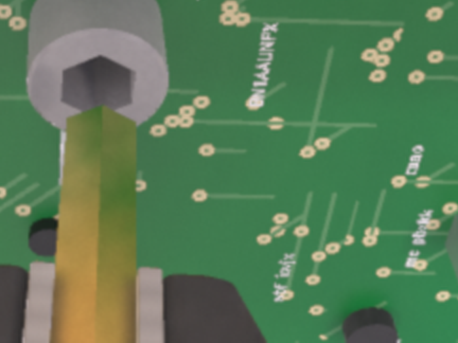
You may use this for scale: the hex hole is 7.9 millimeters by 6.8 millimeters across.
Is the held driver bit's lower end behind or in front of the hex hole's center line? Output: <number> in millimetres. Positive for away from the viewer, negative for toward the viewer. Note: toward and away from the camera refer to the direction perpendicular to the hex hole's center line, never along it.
-1.5
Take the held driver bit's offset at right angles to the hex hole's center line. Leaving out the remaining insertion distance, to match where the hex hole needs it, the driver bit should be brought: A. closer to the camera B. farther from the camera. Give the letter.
B
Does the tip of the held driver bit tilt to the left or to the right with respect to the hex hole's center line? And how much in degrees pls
Right, 3.2 deg
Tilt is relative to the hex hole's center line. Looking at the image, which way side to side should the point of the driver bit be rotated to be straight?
Left
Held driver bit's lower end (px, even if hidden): (100, 131)
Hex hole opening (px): (98, 86)
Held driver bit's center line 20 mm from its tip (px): (92, 329)
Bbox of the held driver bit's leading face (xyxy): [70, 106, 130, 154]
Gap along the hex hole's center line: 7.4 mm
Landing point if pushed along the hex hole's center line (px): (97, 74)
